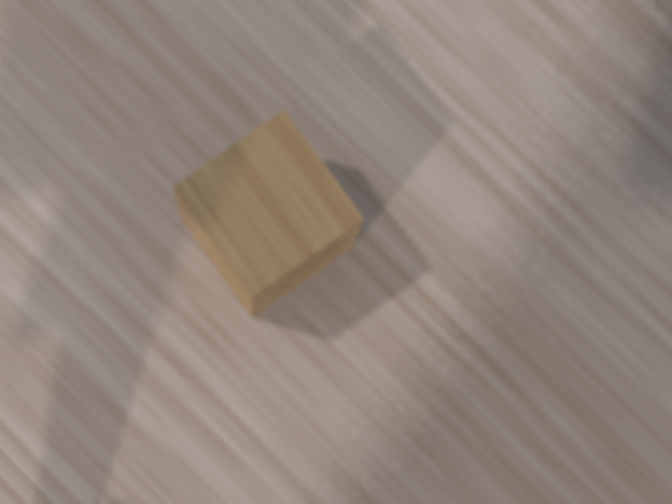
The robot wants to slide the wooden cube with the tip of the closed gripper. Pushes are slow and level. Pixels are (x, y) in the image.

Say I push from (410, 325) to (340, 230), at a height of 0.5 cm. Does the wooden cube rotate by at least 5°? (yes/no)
yes

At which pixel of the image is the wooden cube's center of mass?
(267, 218)

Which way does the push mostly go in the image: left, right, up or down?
up
